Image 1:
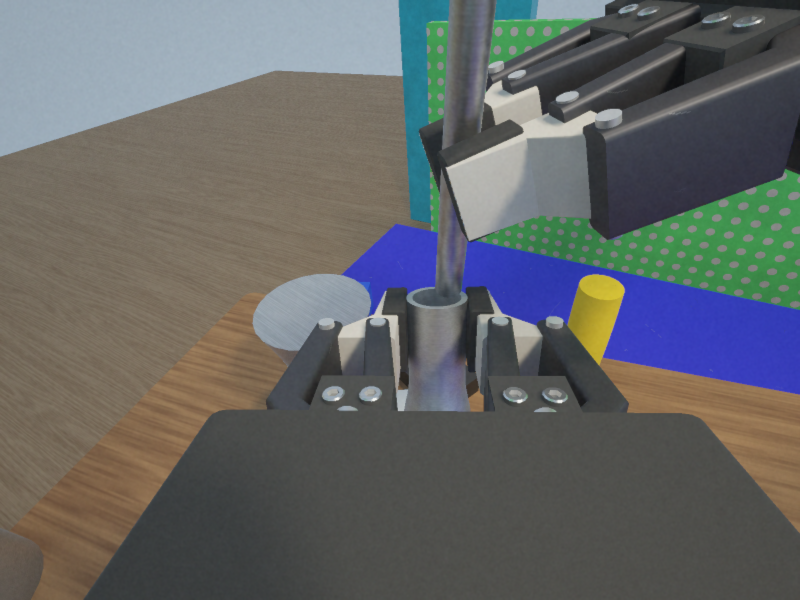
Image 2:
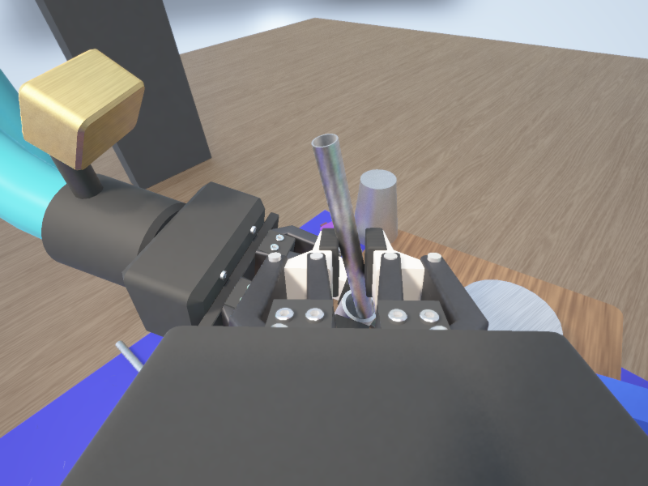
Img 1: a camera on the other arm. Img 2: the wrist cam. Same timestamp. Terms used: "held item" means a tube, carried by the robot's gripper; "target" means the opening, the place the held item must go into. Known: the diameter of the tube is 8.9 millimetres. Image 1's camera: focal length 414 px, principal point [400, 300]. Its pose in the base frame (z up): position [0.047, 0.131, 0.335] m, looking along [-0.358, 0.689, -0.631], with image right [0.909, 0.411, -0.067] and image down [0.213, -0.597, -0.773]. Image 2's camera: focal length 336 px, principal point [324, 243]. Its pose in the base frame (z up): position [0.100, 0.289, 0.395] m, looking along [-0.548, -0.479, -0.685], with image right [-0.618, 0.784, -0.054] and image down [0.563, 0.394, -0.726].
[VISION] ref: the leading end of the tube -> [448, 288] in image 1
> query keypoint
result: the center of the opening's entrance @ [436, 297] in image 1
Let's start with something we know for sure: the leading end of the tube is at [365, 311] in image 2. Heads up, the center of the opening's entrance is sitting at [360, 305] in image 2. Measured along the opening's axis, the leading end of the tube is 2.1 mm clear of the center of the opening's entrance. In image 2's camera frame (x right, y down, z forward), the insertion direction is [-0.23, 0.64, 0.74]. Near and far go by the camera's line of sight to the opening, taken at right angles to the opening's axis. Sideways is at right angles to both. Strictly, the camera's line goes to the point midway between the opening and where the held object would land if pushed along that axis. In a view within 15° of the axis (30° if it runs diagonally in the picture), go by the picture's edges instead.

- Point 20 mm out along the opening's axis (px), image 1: [436, 238]
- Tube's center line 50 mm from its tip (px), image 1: [460, 149]
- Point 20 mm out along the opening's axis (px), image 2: [373, 284]
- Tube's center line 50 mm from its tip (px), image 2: [348, 242]
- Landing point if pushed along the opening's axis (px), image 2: [363, 313]
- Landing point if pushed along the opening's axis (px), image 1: [448, 293]
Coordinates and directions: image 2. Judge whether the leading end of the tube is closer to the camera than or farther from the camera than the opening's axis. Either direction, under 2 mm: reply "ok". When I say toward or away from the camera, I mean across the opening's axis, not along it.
Closer
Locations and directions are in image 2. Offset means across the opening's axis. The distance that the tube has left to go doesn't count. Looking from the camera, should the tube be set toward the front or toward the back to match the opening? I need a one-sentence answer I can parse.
It should be set toward the back.
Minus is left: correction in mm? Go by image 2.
-3.9 mm
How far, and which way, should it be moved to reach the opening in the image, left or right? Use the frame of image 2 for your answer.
3.9 mm left
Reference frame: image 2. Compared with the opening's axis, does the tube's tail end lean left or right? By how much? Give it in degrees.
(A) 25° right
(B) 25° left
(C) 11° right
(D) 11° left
B
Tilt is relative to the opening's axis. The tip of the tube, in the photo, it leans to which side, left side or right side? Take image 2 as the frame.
right
